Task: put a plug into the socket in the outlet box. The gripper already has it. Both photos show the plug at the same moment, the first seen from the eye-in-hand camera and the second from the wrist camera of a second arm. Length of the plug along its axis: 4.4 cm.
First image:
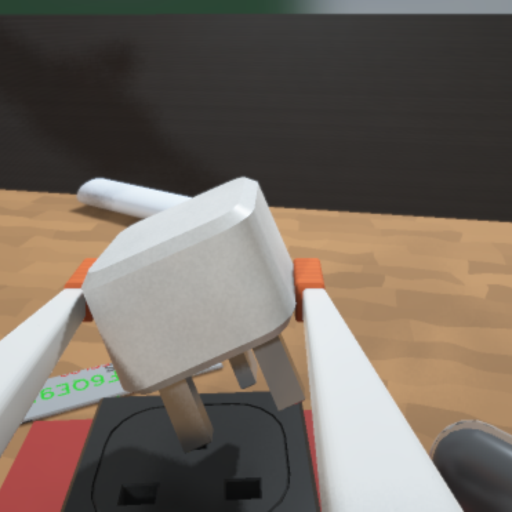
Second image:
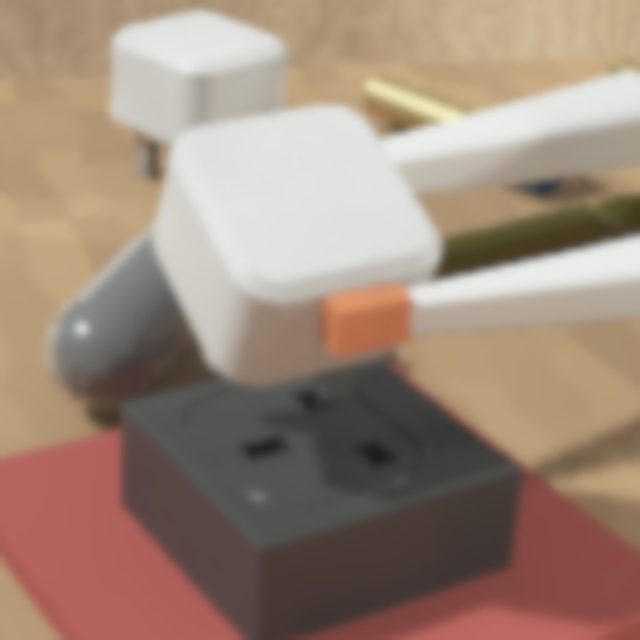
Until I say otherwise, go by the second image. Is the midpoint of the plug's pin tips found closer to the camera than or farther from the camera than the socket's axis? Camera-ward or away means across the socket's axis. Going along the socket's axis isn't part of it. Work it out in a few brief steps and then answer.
The second image: leading end at (262, 351), socket at (300, 437)
The first image: leading end at (248, 396), socket at (194, 458)
Let g be the gap along the axis, d the offset away from the second image's camera, and s the offset to the right in the second image
s ≈ -8.1 mm
In the second image it looks 15.7 mm out along the axis: 0.86 g + 0.51 d + 0.01 s = 15.7
In the first image it looks 10.6 mm out along the axis: 0.8 g - 0.35 d - 0.48 s = 10.6
Solving: g = 12.6 mm, d = 9.7 mm
So: Farther
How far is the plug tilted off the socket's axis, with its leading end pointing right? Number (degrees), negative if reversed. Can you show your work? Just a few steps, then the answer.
Leading end at (262, 351)
30 mm back along its center line: (292, 244)
If it were straight, that would be at (270, 204)
The difference has a component of 25.1 px right
At about 5.59 px/mm, that's 25.1 / 5.59 = 4.5 mm
Its back end leans asin(4.5 / 30) = 9° that way, so its leading end points left
So: -9
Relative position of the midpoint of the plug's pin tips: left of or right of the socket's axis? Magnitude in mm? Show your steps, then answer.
Leading end at (262, 351), socket at (300, 437)
Gap along the axis ≈ 12.6 mm
Pushed straight in, it lands at (259, 409)
Its miss has a component of 42.6 px left
Scale that way ≈ 5.29 px/mm
Offset = 42.6 / 5.29 = 8.1 mm
So: 8.1 mm left
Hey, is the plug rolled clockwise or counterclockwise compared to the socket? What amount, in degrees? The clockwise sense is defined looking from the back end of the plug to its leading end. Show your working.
Across its leading end, its midline runs from (206, 364) to (316, 338)
Matched to the socket, that would run from (208, 367) to (314, 335)
So it's rolled about 4° clockwise
So: 4 degrees clockwise
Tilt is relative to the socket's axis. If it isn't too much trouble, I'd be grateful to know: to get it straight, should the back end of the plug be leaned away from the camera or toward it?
Away
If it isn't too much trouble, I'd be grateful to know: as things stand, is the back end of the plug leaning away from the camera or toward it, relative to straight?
Toward
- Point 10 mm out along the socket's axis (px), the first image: (194, 414)
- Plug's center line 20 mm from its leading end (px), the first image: (214, 316)
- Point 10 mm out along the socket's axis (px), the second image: (303, 390)
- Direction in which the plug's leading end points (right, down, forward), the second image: [-0.25, 0.71, 0.66]
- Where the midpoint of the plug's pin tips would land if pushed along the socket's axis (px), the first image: (248, 450)
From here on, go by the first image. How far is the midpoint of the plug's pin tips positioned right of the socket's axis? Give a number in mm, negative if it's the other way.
12.6
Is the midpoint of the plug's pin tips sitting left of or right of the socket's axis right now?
Right
